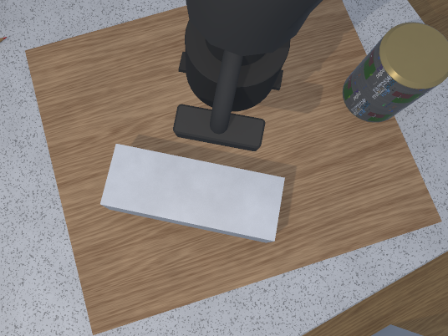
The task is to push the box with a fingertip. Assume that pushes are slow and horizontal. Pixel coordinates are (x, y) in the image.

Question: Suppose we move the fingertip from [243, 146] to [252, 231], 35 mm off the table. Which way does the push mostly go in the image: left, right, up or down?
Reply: down

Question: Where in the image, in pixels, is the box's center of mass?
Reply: [192, 194]

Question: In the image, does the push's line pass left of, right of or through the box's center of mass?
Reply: Right of it

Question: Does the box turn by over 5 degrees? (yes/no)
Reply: yes
